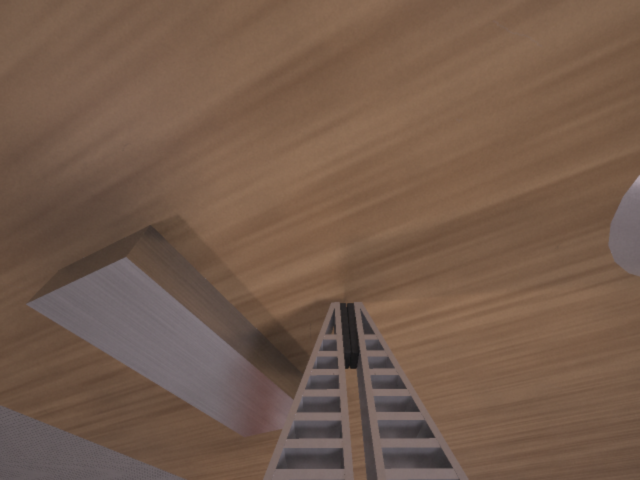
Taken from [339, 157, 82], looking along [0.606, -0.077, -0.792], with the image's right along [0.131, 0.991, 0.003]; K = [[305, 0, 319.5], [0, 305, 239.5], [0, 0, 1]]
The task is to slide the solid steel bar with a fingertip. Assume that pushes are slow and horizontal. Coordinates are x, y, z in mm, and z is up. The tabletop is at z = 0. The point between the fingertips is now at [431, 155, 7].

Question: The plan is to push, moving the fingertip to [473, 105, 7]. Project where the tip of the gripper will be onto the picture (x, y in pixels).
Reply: [246, 378]

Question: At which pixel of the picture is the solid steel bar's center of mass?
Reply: [209, 357]

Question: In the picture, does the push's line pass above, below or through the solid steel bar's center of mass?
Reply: Below it

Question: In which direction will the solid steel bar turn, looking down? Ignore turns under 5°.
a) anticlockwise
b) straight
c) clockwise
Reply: c

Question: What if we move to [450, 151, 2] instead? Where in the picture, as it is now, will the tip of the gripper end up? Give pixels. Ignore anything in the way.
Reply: [340, 329]
